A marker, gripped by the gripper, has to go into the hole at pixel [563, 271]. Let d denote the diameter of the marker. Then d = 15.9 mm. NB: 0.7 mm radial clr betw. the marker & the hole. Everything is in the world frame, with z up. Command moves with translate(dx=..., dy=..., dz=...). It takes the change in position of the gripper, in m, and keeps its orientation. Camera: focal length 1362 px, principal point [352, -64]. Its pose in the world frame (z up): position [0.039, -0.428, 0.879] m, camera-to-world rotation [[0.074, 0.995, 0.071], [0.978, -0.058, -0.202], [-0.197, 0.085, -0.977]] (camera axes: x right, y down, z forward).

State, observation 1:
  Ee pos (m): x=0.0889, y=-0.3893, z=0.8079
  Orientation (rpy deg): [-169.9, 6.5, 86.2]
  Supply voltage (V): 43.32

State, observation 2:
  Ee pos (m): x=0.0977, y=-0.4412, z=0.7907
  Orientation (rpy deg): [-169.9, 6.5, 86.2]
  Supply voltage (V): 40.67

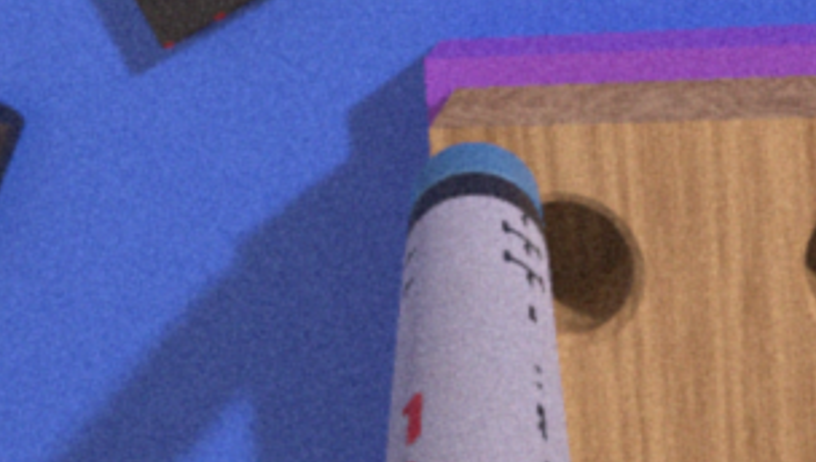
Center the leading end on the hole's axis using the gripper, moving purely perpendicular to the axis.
translate(dx=0.0103, dy=0.0101, dz=0.0000)
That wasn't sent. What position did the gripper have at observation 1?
x=0.0889, y=-0.3893, z=0.8079
